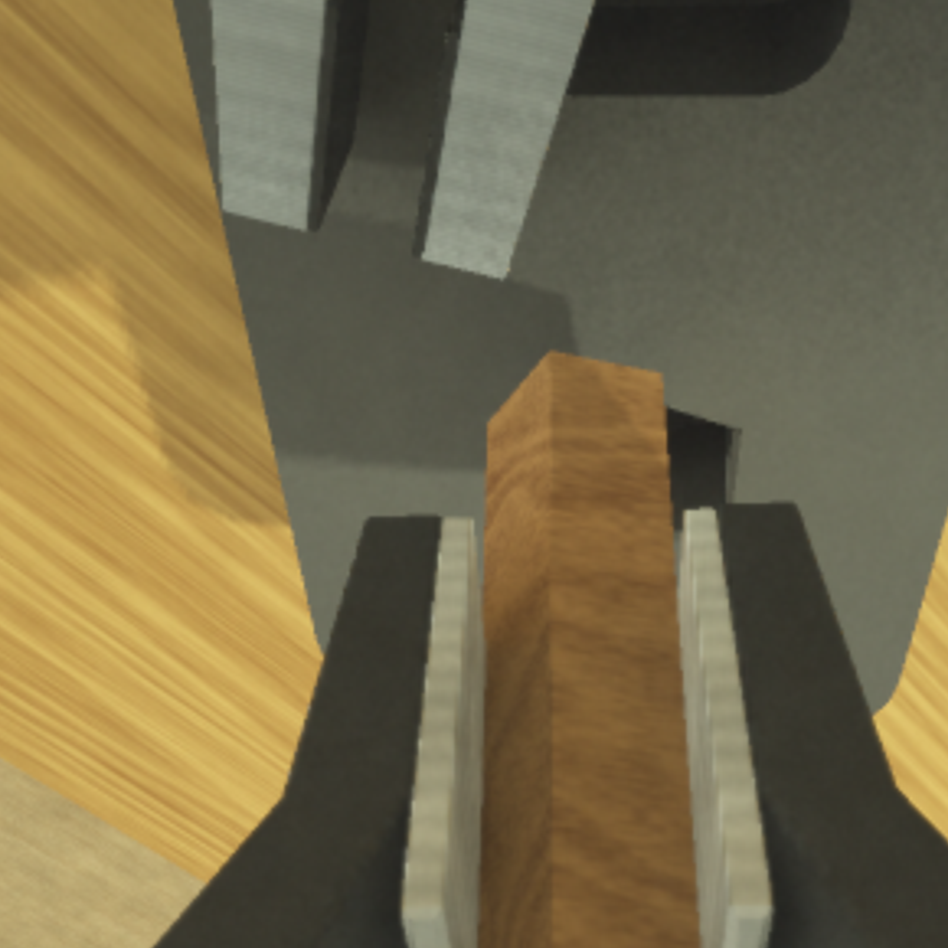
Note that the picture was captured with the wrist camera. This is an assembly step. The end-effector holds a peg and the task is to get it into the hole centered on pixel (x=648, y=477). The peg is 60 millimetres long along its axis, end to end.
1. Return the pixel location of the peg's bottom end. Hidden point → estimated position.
(581,411)
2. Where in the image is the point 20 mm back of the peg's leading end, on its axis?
(586,601)
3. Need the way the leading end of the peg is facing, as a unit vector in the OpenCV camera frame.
[0.03, -0.87, 0.49]
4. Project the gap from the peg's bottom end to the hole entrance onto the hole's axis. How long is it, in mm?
9.8 mm
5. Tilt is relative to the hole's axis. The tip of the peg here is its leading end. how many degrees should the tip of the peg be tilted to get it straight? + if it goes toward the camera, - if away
-11°
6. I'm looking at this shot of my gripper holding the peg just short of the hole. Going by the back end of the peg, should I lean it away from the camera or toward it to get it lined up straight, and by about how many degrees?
Toward the camera, 11°
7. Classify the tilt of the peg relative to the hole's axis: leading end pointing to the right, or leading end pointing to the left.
left
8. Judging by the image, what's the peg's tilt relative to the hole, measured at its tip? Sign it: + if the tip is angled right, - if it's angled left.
-8°
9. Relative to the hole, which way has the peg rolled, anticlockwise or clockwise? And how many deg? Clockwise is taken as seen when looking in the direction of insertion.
0°
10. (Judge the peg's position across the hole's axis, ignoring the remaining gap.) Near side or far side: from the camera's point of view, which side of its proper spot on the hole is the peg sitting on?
Near side
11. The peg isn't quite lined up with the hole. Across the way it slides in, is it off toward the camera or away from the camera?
toward
